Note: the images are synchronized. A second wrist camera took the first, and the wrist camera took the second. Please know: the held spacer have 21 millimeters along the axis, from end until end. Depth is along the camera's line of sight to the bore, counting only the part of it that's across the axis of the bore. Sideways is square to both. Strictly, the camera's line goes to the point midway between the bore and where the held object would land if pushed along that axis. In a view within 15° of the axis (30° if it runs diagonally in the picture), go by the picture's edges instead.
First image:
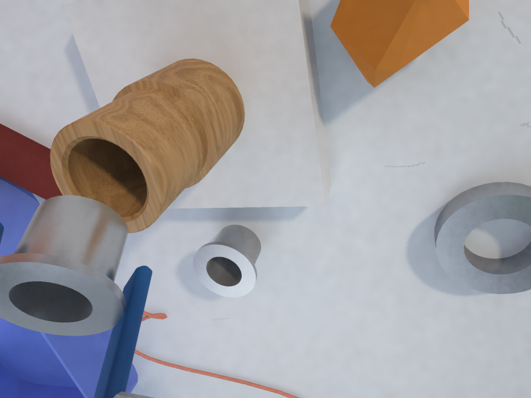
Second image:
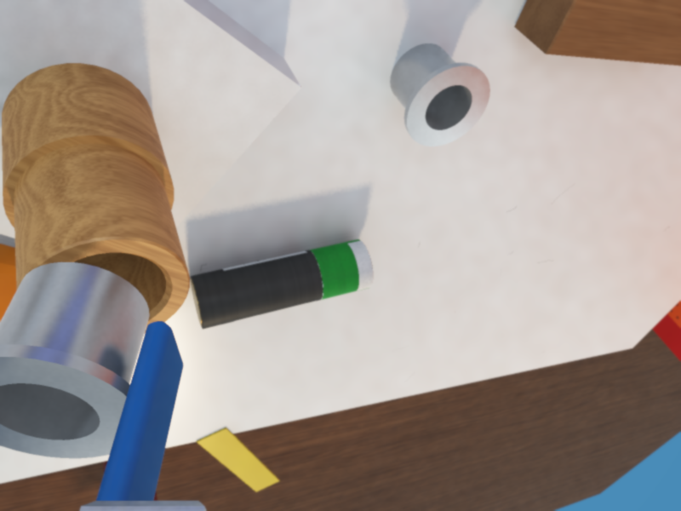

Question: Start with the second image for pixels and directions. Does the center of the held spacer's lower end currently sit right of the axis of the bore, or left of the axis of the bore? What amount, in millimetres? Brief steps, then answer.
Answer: Leading end at [85, 305], bore at [109, 296]
Gap along the axis ≈ 8.0 mm
Pushed straight in, it lands at [81, 271]
Its miss has a component of 23.5 px left
Scale that way ≈ 5.73 px/mm
Offset = 23.5 / 5.73 = 4.1 mm
Answer: Left, 4.1 mm
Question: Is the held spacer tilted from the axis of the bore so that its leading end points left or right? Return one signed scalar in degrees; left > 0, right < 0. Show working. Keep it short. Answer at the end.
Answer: Leading end at [85, 305]
20 mm back along its center line: [45, 407]
If it were straight, that would be at [98, 403]
The difference has a component of 53.7 px left
At about 7.31 px/mm, that's 53.7 / 7.31 = 7.3 mm
Its tail end leans asin(7.3 / 20) = 21° that way, so its leading end points right
Answer: -21
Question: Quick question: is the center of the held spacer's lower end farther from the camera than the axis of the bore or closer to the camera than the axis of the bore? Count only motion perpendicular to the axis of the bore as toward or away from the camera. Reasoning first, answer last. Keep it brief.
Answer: The second image: leading end at [85, 305], bore at [109, 296]
The first image: leading end at [82, 226], bore at [104, 181]
Let g be the gap along the axis, d the offset away from the second image's camera, and s the offset to the right in the second image
s ≈ -4.1 mm
In the second image it looks 0.9 mm out along the axis: 0.76 g + 0.65 d + 0.01 s = 0.9
In the first image it looks 10.9 mm out along the axis: 0.72 g - 0.68 d + 0.1 s = 10.9
Solving: g = 8.1 mm, d = -8.0 mm
Answer: Closer
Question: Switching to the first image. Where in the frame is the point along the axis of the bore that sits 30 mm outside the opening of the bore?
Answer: [10, 254]
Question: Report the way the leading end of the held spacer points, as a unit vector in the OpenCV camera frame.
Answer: [0.00, -0.71, 0.71]
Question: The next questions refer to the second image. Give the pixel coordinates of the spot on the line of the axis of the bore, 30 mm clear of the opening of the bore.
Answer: [131, 433]
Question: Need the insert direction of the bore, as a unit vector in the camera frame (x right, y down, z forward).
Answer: [-0.36, -0.71, 0.61]
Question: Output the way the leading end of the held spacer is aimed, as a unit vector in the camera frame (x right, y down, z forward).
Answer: [0.00, -0.71, 0.71]
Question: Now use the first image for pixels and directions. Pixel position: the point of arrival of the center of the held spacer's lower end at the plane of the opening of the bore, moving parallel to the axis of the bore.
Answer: [102, 209]
